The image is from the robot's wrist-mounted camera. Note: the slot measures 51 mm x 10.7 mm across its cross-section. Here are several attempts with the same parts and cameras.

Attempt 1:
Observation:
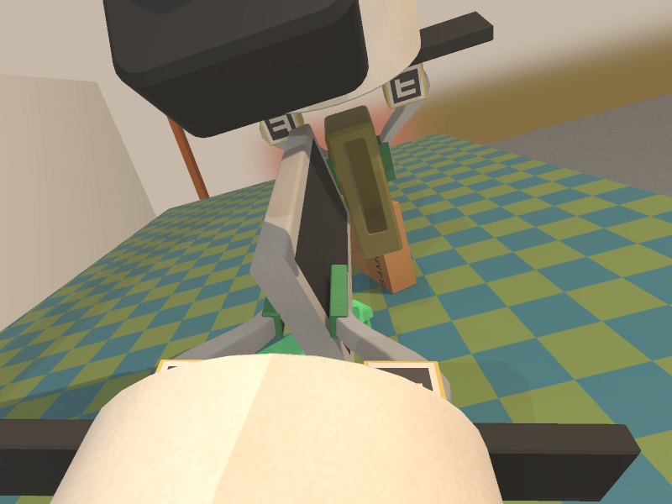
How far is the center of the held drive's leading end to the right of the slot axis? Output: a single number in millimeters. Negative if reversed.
-21

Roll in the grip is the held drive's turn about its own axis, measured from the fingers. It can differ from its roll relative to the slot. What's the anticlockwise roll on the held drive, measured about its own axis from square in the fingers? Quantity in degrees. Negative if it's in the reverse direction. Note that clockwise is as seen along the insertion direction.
21.9

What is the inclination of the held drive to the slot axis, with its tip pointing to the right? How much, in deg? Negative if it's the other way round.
2.7

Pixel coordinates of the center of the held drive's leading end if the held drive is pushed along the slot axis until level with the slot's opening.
x=321, y=175

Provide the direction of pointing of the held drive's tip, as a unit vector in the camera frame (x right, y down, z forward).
[0.01, -0.59, 0.81]

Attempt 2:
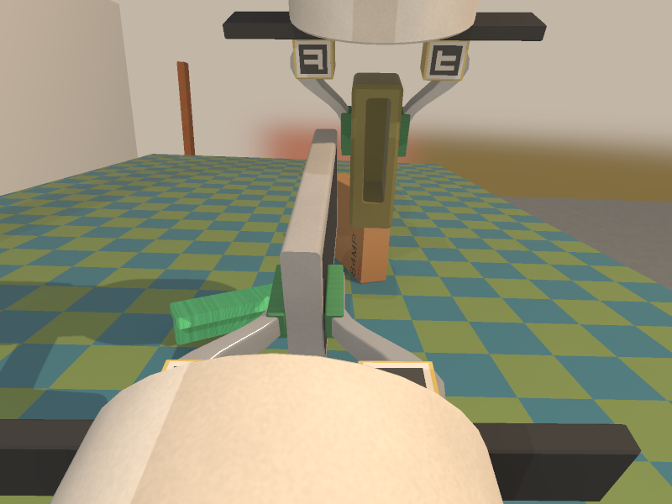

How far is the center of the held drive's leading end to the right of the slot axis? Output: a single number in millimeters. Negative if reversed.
-22

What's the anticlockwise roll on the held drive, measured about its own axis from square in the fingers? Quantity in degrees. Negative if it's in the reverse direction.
-0.1

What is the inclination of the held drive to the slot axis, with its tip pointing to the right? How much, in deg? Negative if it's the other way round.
-1.1

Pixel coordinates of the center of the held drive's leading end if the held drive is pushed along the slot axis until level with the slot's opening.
x=328, y=174

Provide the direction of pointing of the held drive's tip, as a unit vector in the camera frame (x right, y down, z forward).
[0.05, -0.56, 0.83]

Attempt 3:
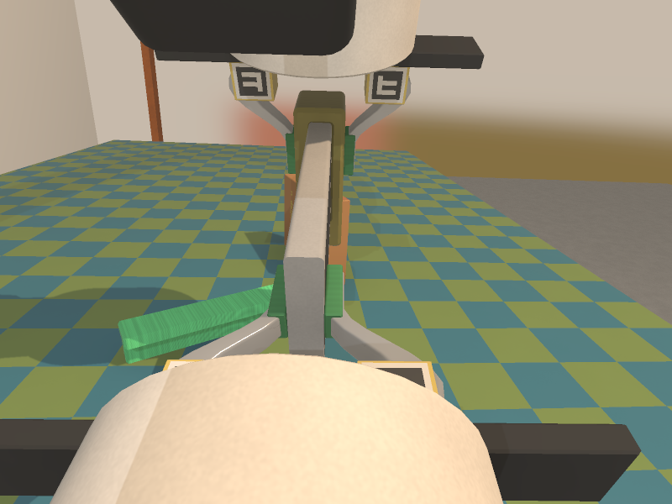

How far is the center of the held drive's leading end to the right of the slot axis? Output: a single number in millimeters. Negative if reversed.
0

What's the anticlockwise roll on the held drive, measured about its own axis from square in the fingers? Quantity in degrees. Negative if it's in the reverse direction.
-1.5

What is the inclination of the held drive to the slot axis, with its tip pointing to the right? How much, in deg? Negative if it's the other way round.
0.0

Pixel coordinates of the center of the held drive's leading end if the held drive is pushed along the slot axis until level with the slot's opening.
x=320, y=175

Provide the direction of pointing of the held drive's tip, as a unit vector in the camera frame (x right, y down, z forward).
[0.01, -0.59, 0.81]

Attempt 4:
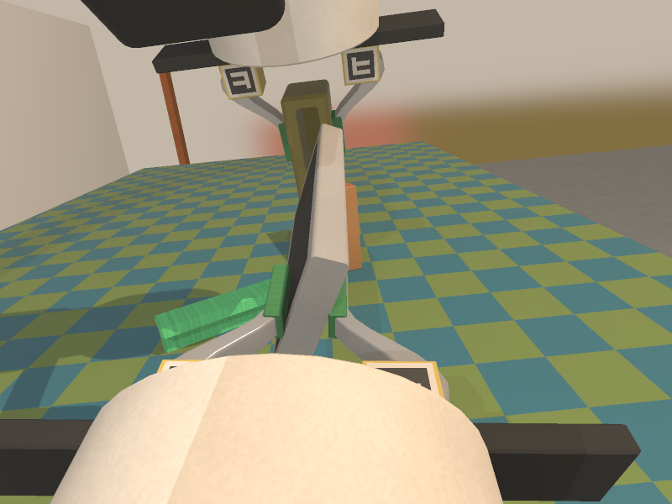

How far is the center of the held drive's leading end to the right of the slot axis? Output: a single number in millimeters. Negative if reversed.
2

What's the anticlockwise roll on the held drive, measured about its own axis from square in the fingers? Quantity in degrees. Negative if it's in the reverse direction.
-17.4

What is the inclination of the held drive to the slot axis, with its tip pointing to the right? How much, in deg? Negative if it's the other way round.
-0.9

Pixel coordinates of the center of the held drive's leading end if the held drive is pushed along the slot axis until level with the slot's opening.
x=319, y=158

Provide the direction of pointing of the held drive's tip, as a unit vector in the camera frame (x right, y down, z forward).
[0.00, -0.59, 0.81]

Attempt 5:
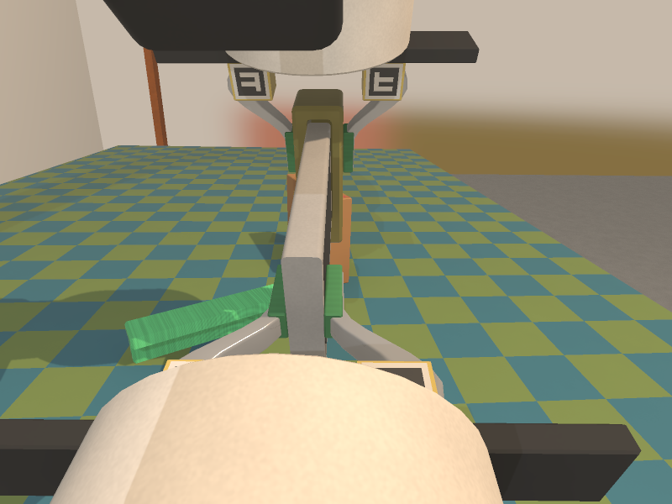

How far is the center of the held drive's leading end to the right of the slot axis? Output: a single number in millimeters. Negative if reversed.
0

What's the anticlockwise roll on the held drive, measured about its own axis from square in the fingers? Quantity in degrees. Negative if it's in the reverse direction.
0.0

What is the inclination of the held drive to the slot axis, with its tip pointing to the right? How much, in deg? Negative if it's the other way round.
0.0

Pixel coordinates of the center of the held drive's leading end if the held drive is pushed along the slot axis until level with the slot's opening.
x=320, y=173

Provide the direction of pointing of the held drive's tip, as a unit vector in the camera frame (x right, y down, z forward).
[0.01, -0.59, 0.81]

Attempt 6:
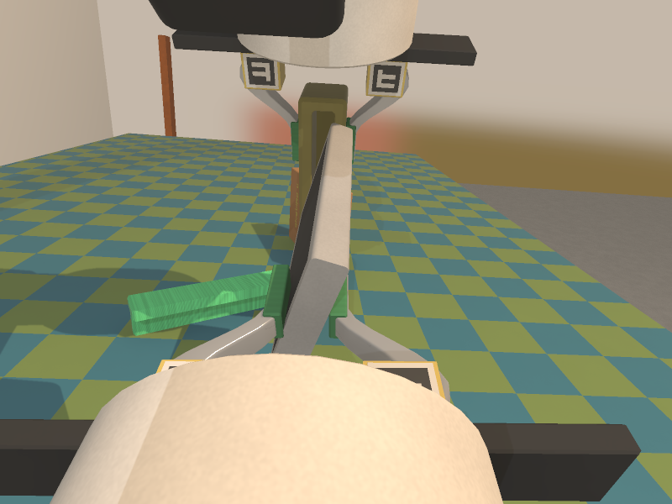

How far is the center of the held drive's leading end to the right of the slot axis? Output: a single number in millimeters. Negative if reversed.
3

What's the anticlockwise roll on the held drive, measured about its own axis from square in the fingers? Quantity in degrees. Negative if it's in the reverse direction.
-18.8

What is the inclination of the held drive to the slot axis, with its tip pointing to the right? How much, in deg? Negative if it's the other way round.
-0.3

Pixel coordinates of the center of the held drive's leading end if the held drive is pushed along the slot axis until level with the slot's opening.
x=327, y=162

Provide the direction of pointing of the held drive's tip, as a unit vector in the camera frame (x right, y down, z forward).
[0.04, -0.59, 0.80]

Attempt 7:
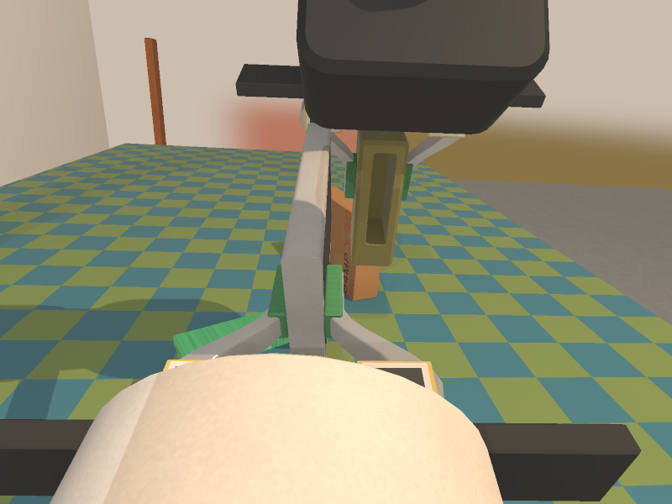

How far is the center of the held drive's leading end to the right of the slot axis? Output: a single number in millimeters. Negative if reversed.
-28

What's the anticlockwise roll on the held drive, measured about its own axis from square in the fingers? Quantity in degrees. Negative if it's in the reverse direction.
0.0

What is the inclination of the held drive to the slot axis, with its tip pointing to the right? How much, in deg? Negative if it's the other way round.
0.0

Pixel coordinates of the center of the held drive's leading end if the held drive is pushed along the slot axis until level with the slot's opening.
x=320, y=174

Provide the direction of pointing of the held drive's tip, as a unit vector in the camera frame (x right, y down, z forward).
[0.01, -0.59, 0.81]

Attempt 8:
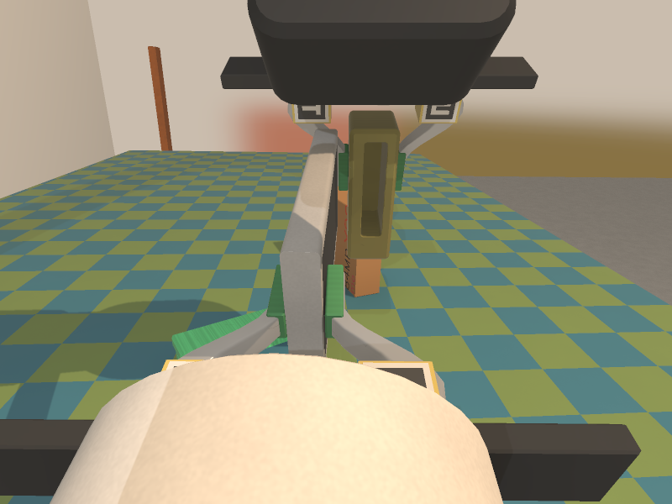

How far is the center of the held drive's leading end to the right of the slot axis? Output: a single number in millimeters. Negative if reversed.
-22

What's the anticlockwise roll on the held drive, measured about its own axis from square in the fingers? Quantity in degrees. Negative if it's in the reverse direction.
0.0

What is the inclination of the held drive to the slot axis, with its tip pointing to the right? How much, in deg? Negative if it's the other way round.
2.0

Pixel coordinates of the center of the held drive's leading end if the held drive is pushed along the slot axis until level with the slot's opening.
x=327, y=180

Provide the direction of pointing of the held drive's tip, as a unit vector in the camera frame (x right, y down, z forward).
[0.05, -0.56, 0.83]
